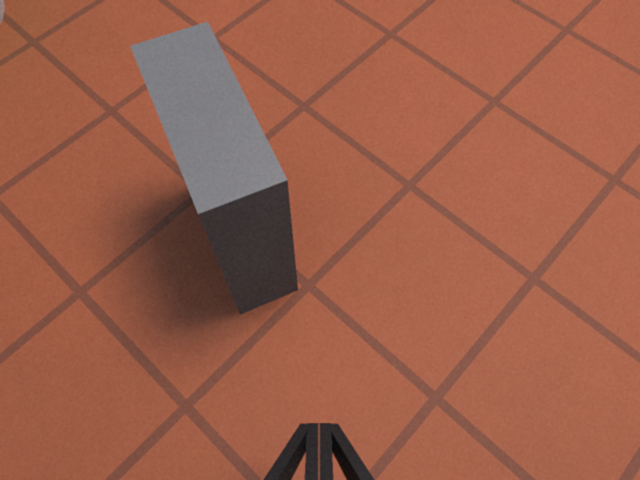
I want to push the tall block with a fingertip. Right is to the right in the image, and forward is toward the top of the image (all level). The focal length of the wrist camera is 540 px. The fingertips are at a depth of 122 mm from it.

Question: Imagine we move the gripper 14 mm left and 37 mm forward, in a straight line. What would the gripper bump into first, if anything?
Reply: Nothing

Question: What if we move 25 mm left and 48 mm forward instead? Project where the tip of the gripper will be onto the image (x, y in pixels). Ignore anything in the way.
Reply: (224, 240)

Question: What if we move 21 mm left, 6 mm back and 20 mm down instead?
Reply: (235, 466)

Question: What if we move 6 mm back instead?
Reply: (320, 461)

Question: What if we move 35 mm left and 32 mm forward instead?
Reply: (179, 298)

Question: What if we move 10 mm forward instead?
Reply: (319, 388)

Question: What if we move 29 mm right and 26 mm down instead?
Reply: (425, 443)
